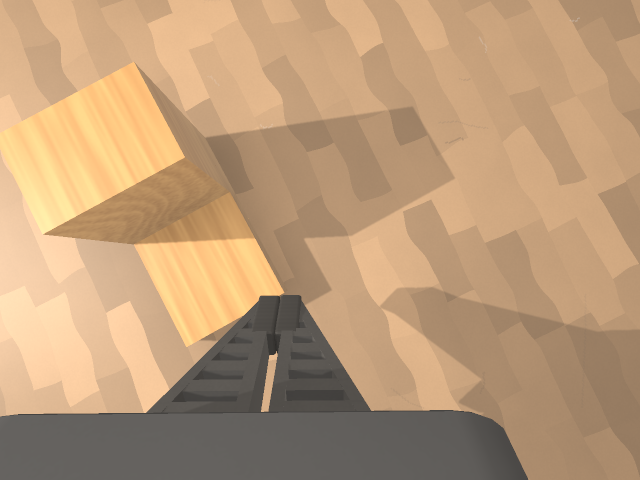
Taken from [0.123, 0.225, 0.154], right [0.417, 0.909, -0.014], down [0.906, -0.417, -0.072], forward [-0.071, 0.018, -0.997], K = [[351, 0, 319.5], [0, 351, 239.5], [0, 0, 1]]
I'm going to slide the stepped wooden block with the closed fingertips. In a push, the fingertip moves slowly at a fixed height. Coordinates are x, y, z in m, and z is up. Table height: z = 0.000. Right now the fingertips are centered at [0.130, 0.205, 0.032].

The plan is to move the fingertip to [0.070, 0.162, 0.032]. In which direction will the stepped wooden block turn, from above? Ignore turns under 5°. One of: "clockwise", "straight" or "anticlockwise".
clockwise
